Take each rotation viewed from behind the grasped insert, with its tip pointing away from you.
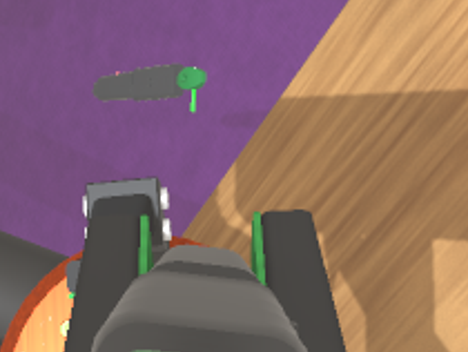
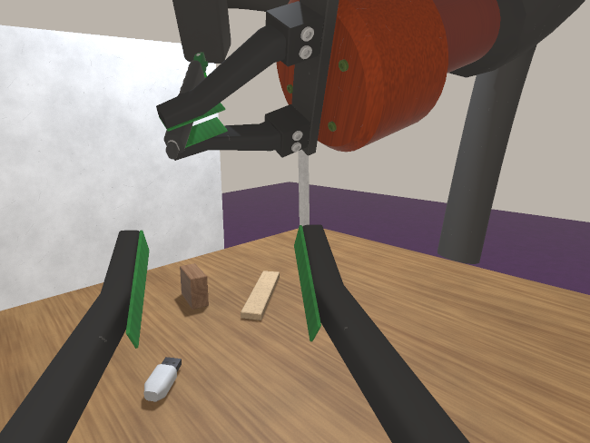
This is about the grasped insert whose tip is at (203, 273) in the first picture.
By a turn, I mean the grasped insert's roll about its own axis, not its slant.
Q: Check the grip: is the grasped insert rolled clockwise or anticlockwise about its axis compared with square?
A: Clockwise
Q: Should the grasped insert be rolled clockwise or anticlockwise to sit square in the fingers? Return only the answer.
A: Anticlockwise
